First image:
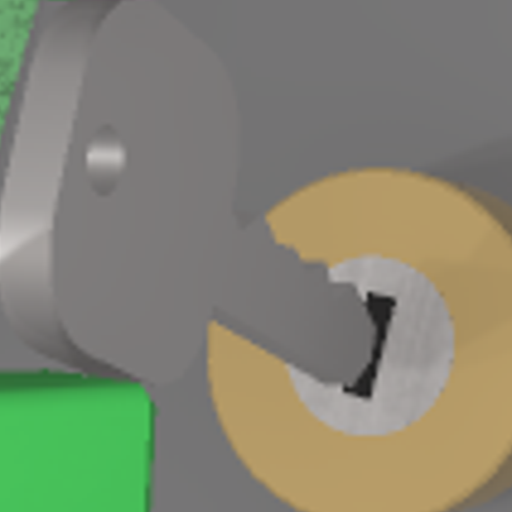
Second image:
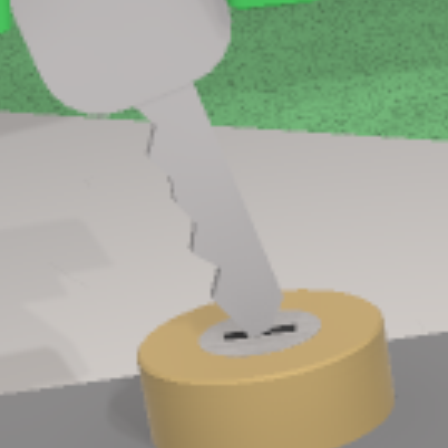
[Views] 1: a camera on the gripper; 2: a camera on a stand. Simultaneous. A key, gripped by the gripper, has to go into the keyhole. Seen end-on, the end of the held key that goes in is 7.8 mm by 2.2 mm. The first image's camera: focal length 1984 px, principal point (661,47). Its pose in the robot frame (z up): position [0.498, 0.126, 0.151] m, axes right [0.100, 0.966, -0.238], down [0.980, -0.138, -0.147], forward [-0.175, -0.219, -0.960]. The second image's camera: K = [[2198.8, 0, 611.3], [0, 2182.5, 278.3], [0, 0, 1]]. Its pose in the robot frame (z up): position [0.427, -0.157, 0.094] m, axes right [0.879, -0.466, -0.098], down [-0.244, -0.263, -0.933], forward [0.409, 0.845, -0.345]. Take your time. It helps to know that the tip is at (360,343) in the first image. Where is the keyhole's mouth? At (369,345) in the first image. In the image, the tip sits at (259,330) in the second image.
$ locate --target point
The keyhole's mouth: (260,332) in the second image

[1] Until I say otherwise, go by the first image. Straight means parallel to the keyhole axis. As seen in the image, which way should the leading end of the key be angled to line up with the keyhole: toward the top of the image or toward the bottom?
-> top
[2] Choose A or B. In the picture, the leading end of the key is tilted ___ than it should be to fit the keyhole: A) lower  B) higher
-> A
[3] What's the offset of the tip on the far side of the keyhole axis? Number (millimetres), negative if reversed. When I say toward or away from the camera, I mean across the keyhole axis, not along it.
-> 1
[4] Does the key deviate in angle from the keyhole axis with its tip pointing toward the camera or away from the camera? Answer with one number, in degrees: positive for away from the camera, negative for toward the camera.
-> 2.0
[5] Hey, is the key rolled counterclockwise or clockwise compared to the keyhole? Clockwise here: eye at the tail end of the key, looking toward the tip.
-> Counterclockwise
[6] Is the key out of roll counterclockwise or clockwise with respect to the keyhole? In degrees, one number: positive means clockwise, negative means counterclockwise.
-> -11.2
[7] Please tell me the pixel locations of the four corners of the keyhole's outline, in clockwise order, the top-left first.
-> (368,291), (396,298), (370,400), (342,392)
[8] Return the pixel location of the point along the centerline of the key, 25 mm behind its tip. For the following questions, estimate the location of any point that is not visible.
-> (230,258)
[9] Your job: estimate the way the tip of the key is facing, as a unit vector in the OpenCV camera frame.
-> [0.20, 0.36, 0.91]
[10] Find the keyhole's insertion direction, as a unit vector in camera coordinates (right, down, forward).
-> [0.24, 0.15, 0.96]
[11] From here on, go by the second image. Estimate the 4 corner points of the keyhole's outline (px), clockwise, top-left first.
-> (224,333), (295,323), (295,331), (224,341)
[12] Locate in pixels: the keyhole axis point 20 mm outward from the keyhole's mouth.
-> (232,163)
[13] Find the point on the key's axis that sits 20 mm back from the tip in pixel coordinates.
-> (191,172)
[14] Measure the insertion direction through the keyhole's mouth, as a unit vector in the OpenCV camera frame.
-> [0.10, 0.93, 0.34]
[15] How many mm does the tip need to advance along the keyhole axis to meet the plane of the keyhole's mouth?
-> 0 mm
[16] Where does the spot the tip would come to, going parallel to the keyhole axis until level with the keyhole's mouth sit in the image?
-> (260,334)
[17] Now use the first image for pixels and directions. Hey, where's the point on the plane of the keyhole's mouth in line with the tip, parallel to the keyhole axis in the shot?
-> (362,343)
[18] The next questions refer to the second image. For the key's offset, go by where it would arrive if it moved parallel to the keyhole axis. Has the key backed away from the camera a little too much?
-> No
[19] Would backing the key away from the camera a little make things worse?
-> No
